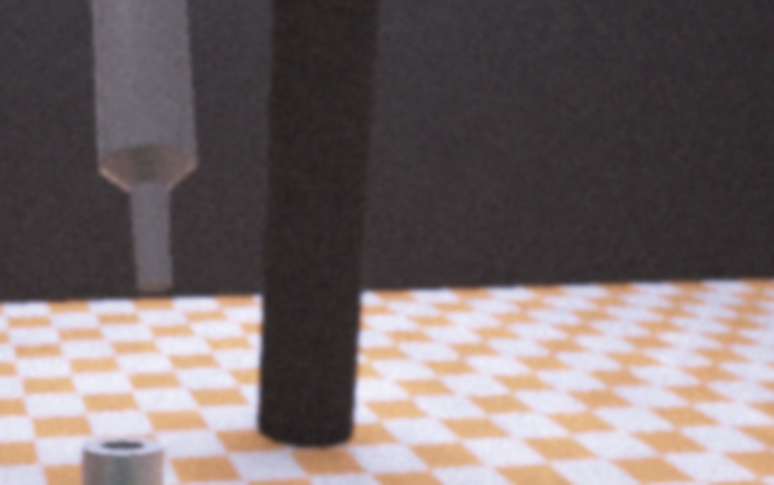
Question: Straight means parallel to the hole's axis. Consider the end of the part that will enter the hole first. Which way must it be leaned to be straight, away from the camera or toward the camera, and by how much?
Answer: Away from the camera, 21°
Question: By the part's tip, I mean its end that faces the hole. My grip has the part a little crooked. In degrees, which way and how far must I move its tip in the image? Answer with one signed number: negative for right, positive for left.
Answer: 3°
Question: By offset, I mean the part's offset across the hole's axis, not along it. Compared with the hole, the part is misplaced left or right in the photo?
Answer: Right
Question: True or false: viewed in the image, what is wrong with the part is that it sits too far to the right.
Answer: True
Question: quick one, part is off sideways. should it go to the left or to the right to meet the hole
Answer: to the left
